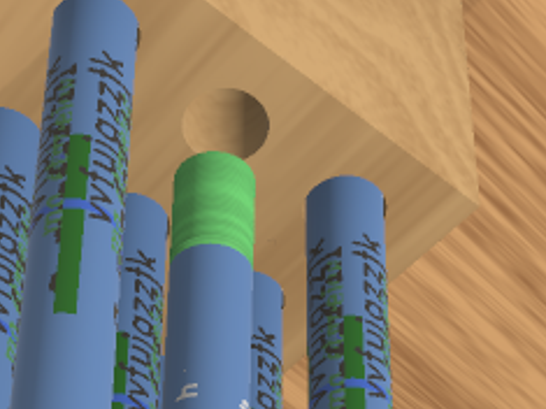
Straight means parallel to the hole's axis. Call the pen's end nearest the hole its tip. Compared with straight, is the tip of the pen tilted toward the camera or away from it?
The tip is tilted 6° toward the camera.

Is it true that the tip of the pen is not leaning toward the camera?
No

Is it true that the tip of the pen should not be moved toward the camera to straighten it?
Yes

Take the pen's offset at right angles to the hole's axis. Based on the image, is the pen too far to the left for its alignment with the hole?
Yes

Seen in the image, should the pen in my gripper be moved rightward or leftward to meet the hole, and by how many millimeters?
Rightward, 1.0 mm

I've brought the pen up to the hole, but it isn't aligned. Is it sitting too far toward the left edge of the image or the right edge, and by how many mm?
The left edge, 1.0 mm

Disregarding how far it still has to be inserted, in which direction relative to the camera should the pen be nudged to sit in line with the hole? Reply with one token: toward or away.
toward
